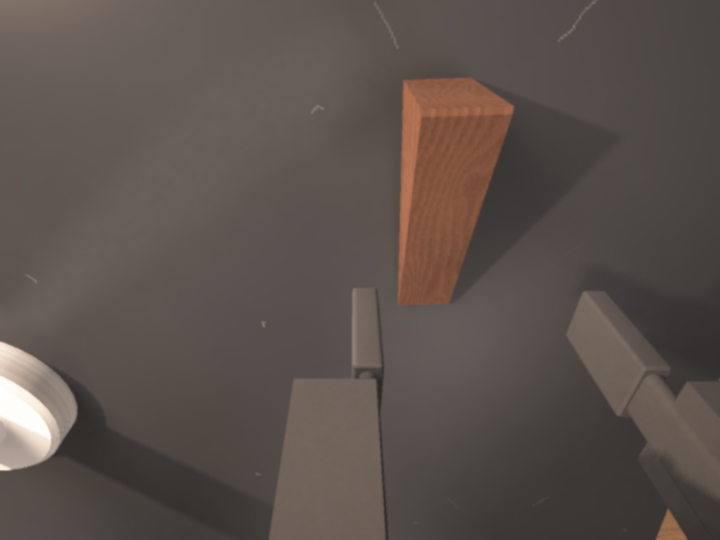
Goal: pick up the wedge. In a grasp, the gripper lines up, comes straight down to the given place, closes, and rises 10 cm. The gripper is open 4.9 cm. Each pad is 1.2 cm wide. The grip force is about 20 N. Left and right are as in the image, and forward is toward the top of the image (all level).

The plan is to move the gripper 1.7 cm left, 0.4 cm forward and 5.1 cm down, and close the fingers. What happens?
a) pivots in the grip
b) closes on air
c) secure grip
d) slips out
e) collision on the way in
e

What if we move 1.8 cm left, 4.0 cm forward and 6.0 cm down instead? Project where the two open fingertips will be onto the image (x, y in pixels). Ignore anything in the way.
[313, 92] and [469, 96]

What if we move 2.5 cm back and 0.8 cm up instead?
[375, 404] and [561, 405]

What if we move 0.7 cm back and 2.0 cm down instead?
[372, 288] and [536, 290]

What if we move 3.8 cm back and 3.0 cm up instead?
[379, 518] and [585, 517]

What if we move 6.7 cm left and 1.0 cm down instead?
[120, 289] and [306, 291]

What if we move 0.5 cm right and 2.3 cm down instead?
[388, 260] and [554, 263]
